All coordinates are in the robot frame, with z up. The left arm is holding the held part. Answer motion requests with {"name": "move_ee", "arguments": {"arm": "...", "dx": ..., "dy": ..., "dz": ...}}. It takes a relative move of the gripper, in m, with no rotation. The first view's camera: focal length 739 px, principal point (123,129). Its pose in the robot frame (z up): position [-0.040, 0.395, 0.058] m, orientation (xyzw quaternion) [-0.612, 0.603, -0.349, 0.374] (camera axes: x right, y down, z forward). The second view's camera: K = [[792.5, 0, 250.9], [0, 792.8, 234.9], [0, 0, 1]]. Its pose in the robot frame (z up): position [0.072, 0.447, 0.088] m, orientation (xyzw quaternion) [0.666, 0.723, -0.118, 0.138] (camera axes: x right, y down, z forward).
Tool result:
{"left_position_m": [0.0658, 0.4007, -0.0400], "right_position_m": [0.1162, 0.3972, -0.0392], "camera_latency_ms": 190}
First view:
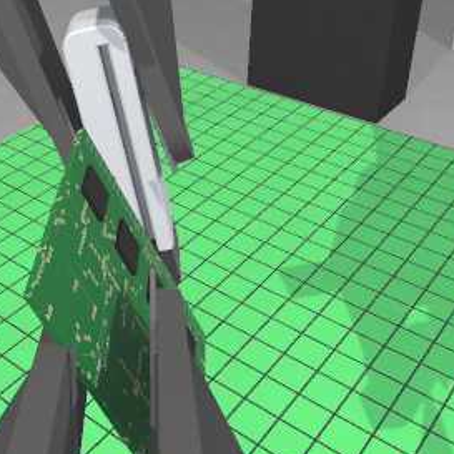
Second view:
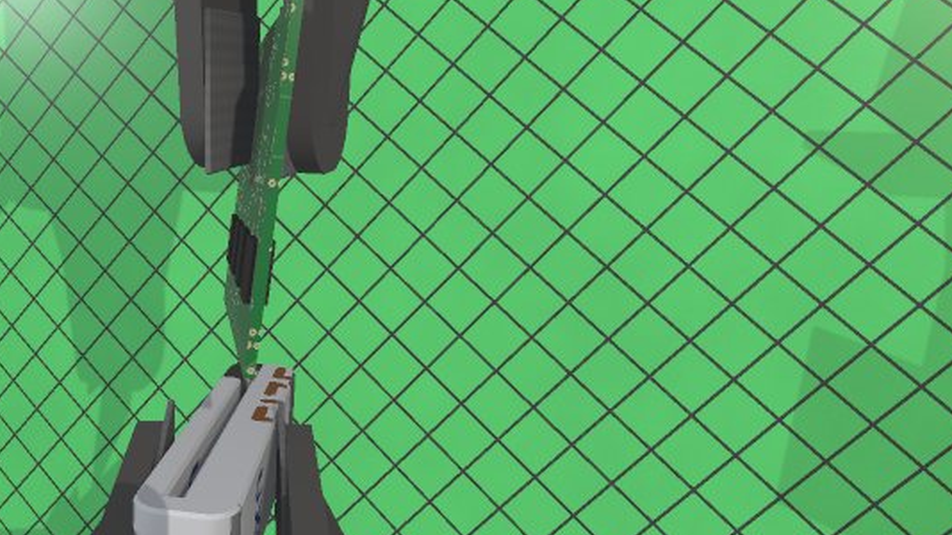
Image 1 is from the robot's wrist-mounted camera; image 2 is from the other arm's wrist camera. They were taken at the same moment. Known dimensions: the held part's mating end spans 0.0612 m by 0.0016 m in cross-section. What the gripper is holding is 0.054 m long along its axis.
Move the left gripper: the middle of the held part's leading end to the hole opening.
{"name": "move_ee", "arguments": {"arm": "left", "dx": 0.0127, "dy": 0.0028, "dz": 0.0103}}
